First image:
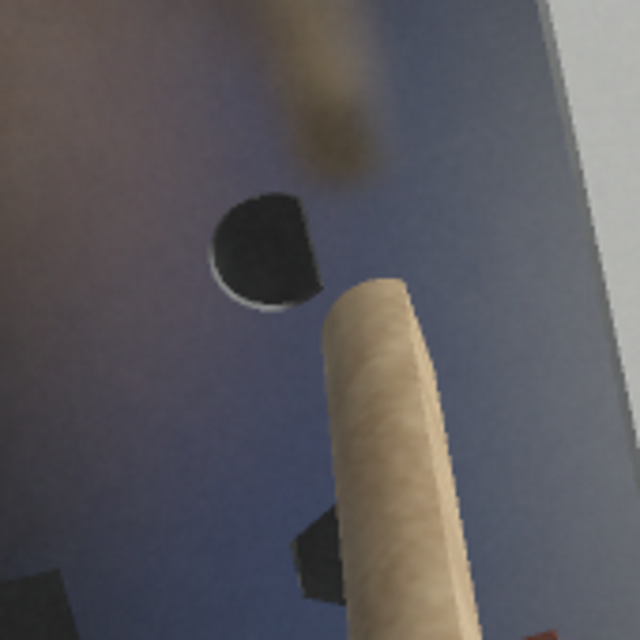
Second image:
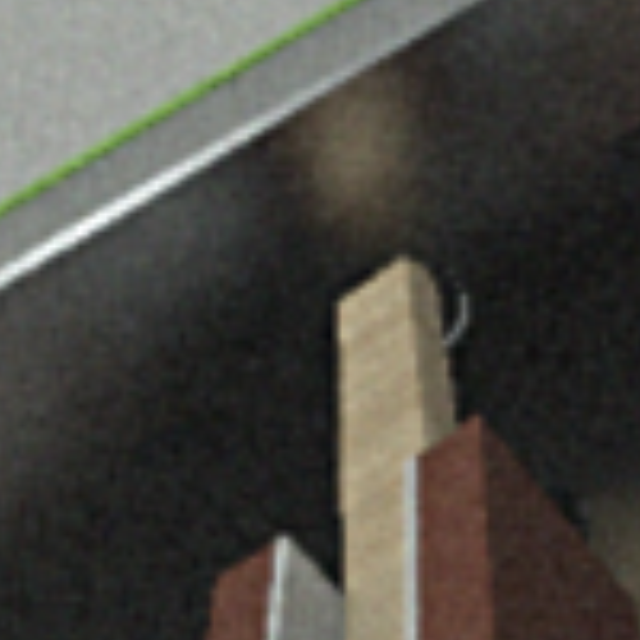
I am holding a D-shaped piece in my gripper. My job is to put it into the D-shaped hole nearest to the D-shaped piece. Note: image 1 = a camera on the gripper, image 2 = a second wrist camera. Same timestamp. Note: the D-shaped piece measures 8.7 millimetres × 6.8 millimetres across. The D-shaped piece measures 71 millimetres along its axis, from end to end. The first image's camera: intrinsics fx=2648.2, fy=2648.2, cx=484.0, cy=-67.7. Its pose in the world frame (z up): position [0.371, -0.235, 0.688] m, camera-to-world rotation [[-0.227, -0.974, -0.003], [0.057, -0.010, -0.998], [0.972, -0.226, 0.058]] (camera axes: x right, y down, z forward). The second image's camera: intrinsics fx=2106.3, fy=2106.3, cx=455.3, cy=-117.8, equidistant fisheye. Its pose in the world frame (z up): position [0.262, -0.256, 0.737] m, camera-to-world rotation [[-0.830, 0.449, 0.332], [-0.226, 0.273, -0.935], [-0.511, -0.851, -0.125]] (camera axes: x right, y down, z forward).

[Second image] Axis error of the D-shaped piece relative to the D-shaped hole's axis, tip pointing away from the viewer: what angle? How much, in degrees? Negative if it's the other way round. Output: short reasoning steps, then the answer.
Tip at (388, 301)
30 mm back along its center line: (399, 432)
If it were straight, that would be at (404, 418)
The difference has a component of 13.5 px away from the viewer
At about 12.22 px/mm, that's 13.5 / 12.22 = 1.1 mm
Its back end leans asin(1.1 / 30) = 2° that way, so its tip points toward the viewer
Answer: -2
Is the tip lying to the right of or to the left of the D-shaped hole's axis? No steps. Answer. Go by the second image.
left
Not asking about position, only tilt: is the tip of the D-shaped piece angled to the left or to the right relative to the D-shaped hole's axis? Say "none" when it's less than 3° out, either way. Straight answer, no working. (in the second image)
none
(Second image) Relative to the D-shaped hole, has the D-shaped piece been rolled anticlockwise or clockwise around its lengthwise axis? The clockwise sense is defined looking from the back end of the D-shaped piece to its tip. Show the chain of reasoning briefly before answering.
Across its tip, its midline runs from (349, 328) to (427, 274)
Matched to the D-shaped hole, that would run from (347, 325) to (430, 277)
So it's rolled about 6° anticlockwise
Answer: anticlockwise
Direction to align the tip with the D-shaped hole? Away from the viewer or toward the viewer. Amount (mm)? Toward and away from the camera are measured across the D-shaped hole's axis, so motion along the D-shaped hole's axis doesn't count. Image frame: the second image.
away, 6.3 mm
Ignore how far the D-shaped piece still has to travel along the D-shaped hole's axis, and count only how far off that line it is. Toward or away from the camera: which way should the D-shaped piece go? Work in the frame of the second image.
Away from the camera
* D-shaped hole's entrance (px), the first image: (274, 252)
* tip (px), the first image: (384, 336)
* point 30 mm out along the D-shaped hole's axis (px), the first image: (300, 455)
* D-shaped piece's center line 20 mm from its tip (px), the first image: (404, 479)
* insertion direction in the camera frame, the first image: [-0.13, -0.32, 0.94]
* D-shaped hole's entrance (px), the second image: (417, 307)
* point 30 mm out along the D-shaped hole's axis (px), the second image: (436, 412)
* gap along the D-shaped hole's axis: 16.8 mm
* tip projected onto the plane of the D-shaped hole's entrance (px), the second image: (381, 250)
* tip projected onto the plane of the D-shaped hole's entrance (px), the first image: (362, 231)
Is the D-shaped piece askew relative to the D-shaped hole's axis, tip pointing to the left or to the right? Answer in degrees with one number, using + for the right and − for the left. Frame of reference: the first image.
2
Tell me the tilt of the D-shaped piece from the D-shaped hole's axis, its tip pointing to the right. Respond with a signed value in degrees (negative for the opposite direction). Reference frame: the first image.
2
